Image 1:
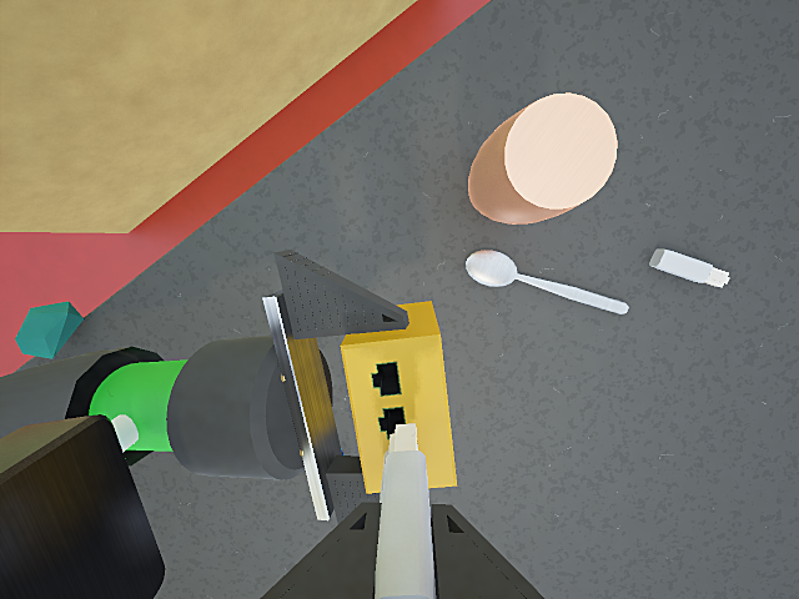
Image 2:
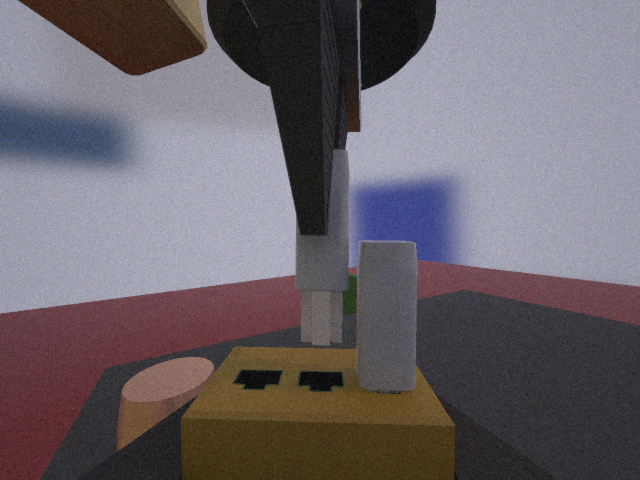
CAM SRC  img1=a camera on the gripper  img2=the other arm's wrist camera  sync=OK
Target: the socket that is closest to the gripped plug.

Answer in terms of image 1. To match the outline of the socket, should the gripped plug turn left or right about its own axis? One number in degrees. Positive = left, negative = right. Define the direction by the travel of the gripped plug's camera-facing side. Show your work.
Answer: Across its leading end, its midline runs from (394, 440) to (420, 438)
Matched to the socket, that would run from (394, 440) to (420, 437)
So it's rolled about 2° right
So: 2
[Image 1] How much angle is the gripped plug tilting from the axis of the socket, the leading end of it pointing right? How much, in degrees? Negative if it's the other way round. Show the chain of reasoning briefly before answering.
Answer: Leading end at (407, 439)
30 mm back along its center line: (406, 515)
If it were straight, that would be at (406, 515)
The difference has a component of 0.0 px left
At about 4.03 px/mm, that's 0.0 / 4.03 = 0.0 mm
Its tail end leans asin(0.0 / 30) = 0° that way
So: 0
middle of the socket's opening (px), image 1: (395, 423)
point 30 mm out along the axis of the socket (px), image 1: (391, 487)
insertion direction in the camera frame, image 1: [0.03, -0.21, 0.98]
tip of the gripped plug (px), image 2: (321, 337)
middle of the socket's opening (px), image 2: (321, 378)
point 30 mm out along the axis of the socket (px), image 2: (321, 271)
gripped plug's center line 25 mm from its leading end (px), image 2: (322, 252)
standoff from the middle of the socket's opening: 9.6 mm
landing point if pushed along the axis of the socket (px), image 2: (321, 370)
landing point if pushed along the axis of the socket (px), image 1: (407, 422)
